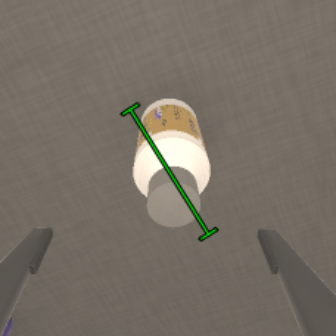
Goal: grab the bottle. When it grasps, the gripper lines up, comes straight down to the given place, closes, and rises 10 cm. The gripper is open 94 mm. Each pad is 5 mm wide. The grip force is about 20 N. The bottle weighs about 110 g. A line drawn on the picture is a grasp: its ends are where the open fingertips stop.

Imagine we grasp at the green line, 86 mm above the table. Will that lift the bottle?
Yes.
